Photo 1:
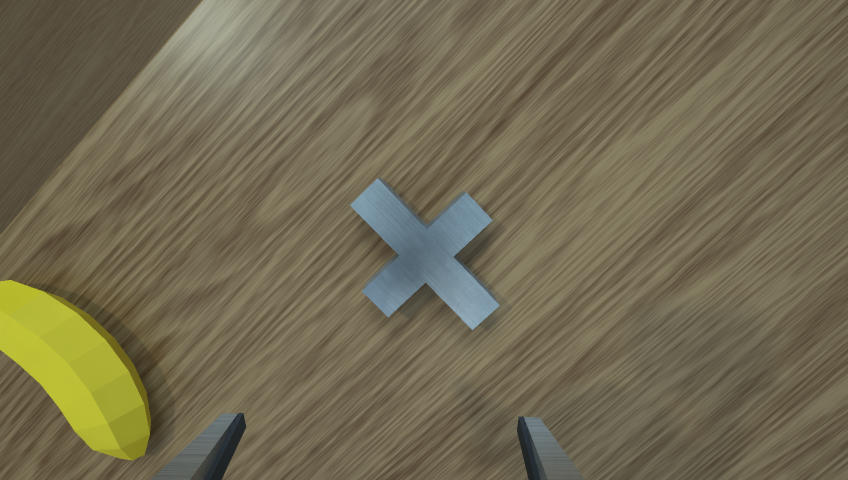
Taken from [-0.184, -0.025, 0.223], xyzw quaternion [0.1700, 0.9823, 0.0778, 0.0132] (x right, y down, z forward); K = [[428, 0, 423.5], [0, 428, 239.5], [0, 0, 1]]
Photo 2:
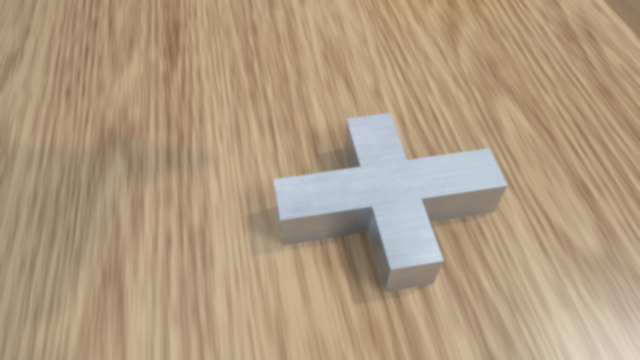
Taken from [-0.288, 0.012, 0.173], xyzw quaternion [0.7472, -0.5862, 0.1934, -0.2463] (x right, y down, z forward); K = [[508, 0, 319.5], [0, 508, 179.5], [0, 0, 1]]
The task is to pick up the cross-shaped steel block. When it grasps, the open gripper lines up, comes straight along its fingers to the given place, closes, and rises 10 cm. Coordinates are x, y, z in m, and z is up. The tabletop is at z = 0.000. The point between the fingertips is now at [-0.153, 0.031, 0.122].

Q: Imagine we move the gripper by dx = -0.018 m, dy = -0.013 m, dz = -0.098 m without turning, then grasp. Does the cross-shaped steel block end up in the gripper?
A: No.

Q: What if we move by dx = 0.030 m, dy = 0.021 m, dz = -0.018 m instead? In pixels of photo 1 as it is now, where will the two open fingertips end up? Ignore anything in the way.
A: [208, 475] and [434, 477]

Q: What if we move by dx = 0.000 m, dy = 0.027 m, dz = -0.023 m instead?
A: [308, 451] and [527, 453]

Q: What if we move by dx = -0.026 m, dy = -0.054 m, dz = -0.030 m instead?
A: [294, 183] and [524, 186]

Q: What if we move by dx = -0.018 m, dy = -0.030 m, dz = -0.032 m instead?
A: [300, 264] and [520, 267]

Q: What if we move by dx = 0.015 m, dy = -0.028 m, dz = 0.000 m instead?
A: [146, 342] and [427, 345]

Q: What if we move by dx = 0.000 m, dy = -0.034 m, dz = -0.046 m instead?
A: [260, 262] and [460, 264]
